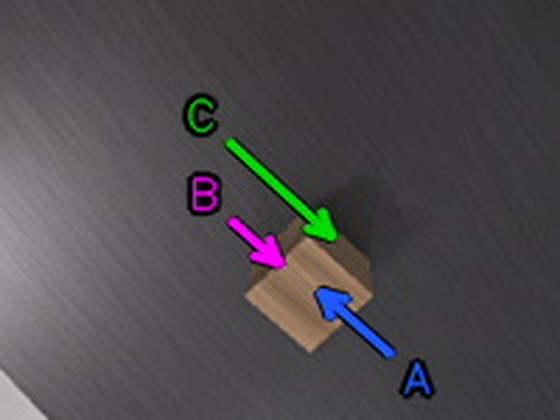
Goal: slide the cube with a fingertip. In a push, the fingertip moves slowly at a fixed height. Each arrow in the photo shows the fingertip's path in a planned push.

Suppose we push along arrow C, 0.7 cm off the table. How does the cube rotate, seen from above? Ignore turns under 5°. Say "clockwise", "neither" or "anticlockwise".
clockwise
